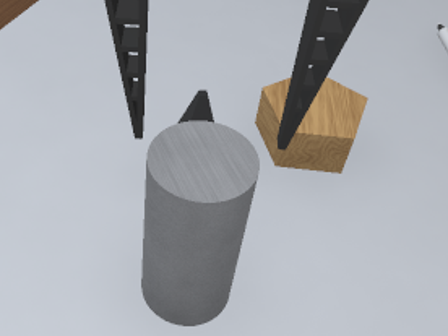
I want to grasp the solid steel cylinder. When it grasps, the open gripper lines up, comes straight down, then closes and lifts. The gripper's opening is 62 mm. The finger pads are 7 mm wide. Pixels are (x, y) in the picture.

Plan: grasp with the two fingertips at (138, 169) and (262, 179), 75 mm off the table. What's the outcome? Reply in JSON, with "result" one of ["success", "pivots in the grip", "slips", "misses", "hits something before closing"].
{"result": "slips"}
